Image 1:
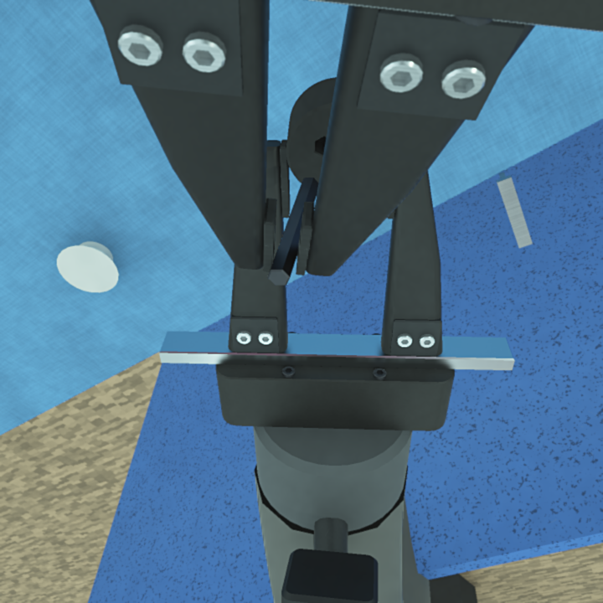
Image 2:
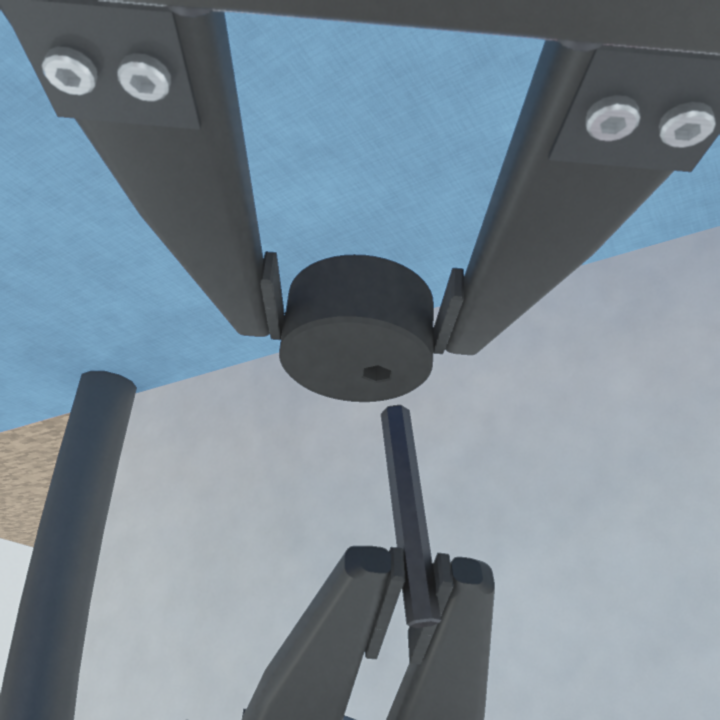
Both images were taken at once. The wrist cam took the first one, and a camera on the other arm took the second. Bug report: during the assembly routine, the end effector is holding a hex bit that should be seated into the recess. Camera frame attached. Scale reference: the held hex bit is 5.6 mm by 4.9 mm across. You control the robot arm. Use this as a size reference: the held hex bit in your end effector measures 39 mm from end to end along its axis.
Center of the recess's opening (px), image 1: (324, 146)
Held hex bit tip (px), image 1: (310, 184)
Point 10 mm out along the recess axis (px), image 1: (323, 166)
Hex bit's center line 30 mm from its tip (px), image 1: (286, 254)
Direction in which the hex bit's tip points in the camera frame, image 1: [0.21, -0.70, 0.68]
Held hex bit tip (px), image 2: (394, 410)
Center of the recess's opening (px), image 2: (376, 374)
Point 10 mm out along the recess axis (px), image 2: (373, 417)
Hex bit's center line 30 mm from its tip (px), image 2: (416, 569)
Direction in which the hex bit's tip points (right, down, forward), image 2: [-0.09, -0.84, 0.54]
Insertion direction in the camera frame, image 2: [0.07, -0.83, 0.55]
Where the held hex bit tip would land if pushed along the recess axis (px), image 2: (397, 362)
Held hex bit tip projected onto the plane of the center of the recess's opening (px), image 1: (311, 162)

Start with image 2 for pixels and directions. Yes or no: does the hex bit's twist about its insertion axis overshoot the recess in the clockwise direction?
Yes

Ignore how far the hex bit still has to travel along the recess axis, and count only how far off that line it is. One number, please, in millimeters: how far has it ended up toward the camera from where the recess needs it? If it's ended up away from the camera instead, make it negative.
+5.1 mm

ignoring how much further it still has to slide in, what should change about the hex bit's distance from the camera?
make it farther

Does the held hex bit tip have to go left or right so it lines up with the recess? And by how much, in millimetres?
Left, 3.9 mm

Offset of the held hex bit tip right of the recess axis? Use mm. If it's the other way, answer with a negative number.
3.9

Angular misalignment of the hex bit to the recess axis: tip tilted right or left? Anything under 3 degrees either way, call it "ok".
Left

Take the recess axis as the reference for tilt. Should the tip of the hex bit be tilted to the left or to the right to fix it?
The tip should be tilted to the right.
